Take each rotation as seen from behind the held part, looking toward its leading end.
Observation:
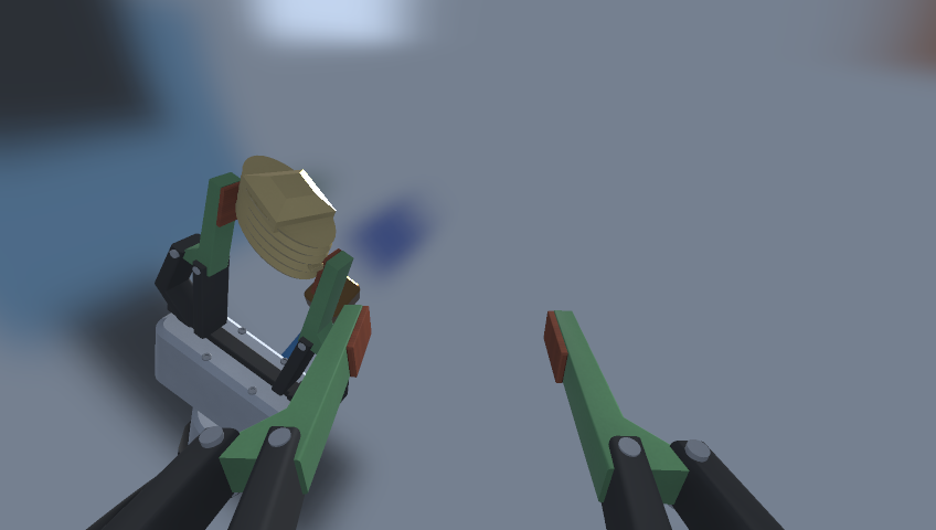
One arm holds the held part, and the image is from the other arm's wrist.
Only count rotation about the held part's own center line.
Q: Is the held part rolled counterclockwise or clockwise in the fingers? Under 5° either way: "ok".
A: Counterclockwise

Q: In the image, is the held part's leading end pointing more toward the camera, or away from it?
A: Toward
